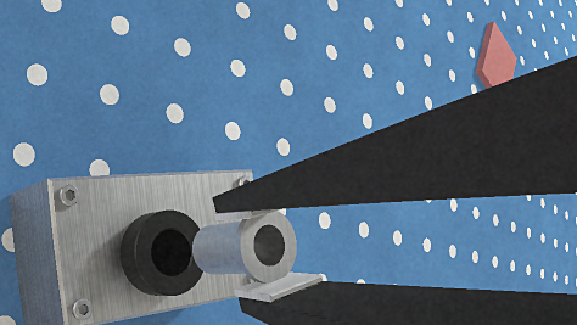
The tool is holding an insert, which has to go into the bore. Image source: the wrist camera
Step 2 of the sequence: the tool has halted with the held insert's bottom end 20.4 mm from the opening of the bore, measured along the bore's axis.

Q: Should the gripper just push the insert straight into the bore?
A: Yes. It's lined up and straight, so push it straight in.
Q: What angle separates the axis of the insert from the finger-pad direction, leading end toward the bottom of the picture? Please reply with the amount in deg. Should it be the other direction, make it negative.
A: 0
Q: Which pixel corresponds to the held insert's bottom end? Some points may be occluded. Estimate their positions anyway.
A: [212, 249]
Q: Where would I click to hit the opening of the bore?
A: [172, 252]
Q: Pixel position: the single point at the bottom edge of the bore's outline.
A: [174, 276]
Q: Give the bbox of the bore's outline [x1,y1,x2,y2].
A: [152, 229, 191, 276]
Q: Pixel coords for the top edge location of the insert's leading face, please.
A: [211, 224]
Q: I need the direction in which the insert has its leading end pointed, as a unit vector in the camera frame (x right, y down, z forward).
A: [-0.64, 0.04, 0.77]
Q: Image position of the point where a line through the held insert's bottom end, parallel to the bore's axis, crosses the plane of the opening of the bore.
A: [172, 252]
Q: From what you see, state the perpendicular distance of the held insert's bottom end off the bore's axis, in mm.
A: 0
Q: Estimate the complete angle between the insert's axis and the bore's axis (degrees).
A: 0
